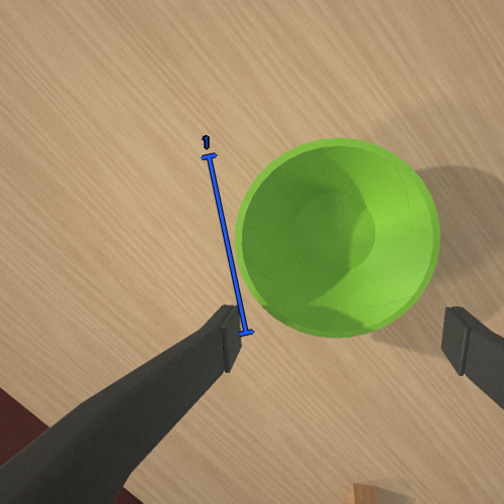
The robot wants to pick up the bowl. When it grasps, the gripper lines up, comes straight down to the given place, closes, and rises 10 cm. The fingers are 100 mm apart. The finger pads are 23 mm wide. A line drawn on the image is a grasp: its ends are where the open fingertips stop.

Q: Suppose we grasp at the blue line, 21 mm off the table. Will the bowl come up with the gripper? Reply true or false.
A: false
